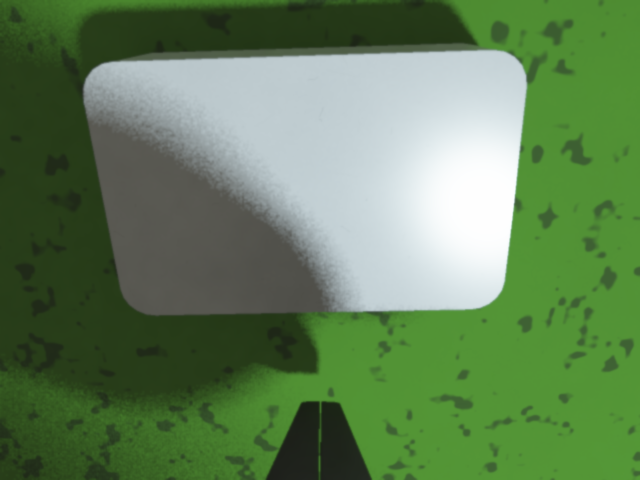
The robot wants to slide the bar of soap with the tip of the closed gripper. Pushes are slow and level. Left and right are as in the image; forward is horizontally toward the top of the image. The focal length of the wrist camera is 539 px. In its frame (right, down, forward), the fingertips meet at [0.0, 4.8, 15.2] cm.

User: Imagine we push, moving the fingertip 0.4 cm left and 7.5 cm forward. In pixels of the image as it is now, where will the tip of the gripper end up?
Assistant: [305, 147]

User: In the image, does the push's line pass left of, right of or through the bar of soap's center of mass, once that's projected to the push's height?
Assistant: Through it

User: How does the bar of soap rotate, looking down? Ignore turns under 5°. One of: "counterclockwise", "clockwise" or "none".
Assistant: none
